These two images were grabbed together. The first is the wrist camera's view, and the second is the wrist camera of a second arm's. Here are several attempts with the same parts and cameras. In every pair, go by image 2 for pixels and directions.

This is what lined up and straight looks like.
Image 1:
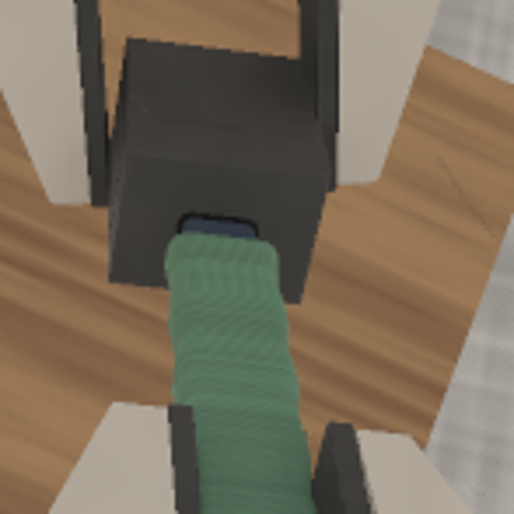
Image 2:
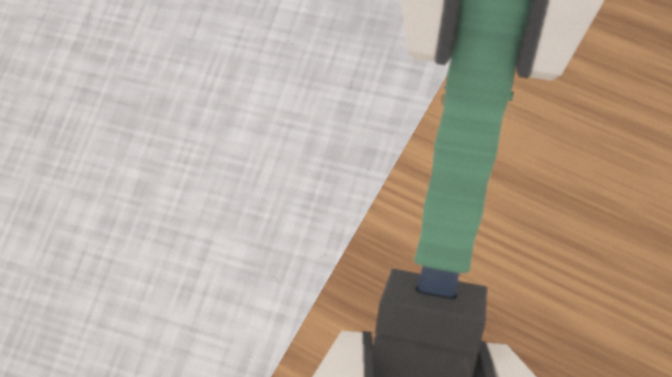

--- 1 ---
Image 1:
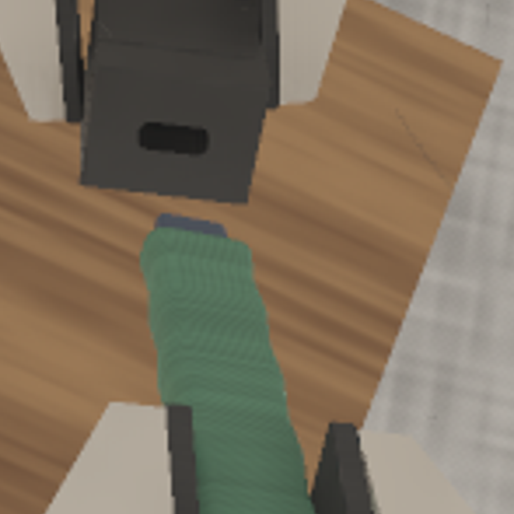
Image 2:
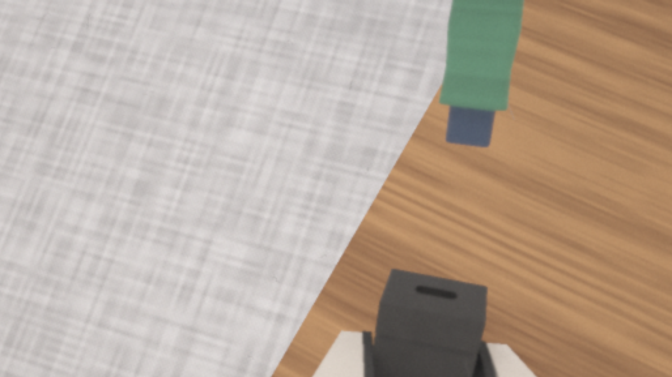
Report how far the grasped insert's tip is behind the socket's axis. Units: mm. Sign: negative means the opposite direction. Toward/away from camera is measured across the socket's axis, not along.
-3.6
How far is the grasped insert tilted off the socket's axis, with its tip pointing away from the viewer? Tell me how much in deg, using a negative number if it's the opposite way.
0
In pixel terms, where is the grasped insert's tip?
(467, 143)
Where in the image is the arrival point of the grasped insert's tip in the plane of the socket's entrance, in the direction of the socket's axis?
(434, 302)

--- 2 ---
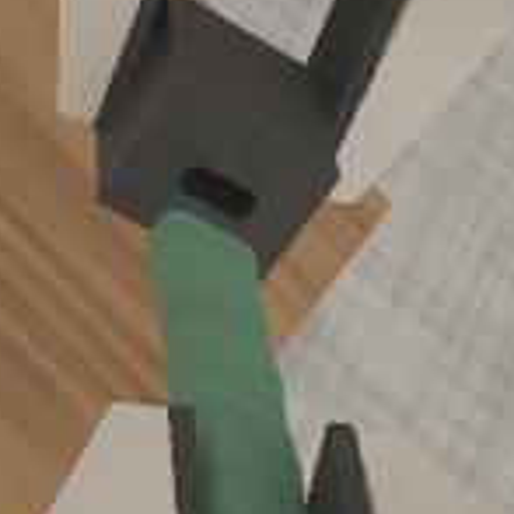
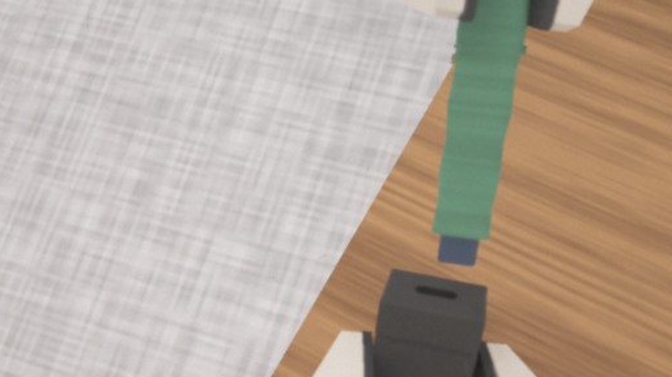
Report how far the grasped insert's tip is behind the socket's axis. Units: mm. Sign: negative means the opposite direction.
+0.7
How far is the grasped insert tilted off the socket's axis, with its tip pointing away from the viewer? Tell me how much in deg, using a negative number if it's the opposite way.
-1
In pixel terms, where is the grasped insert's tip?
(456, 262)
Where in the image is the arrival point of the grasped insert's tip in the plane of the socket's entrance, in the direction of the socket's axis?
(449, 292)

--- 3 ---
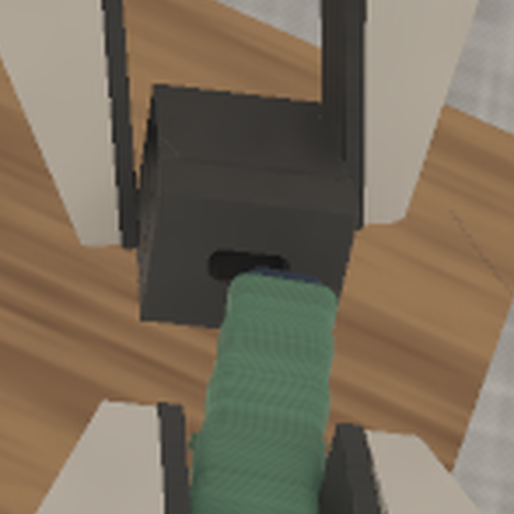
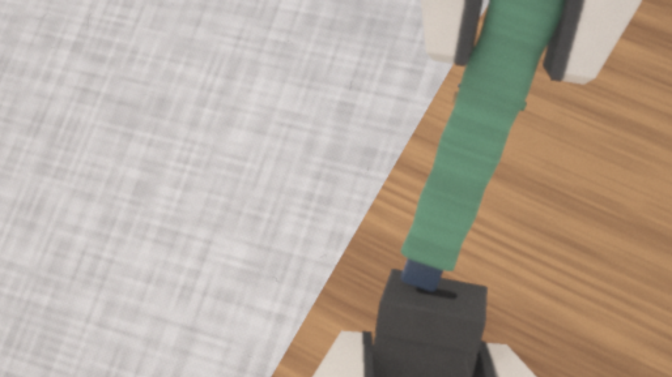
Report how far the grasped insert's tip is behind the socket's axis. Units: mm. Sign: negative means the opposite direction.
+0.6
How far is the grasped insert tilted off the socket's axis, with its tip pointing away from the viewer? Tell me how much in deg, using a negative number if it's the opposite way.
+4
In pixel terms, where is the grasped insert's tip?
(418, 283)
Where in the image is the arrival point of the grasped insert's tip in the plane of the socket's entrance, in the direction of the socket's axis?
(417, 287)

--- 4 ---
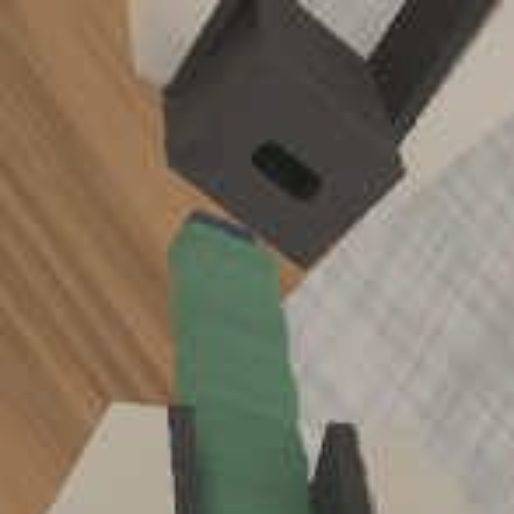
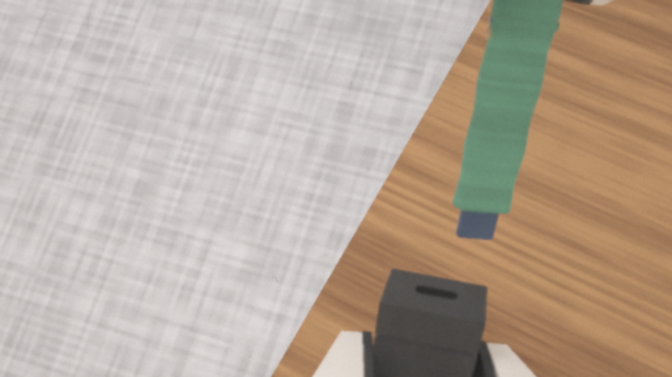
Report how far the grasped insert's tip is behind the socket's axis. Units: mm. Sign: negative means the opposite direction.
+4.7
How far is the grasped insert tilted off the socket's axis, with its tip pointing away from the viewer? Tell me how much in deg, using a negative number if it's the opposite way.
0
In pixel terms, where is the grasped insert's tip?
(474, 236)
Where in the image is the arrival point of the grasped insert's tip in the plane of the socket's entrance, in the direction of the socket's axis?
(463, 284)
